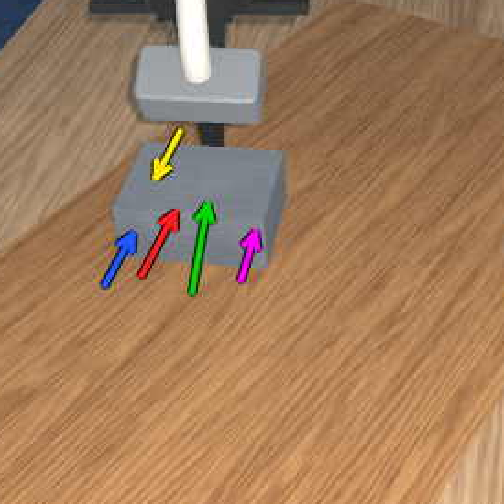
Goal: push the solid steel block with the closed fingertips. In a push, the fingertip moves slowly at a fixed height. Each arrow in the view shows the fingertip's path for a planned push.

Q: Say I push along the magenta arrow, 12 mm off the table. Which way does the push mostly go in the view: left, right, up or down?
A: up

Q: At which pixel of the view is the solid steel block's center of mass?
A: (203, 203)

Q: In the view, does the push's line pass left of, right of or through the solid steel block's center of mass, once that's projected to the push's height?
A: Right of it

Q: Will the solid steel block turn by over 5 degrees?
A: Yes.
